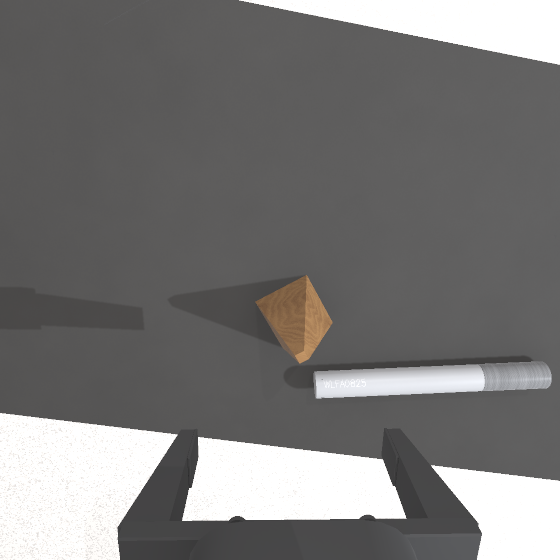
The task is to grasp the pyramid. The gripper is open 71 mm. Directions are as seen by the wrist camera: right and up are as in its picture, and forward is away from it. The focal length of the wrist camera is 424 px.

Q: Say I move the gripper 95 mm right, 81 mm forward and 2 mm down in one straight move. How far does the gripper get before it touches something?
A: All the way

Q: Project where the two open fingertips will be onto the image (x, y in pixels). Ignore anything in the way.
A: [390, 392] and [512, 391]
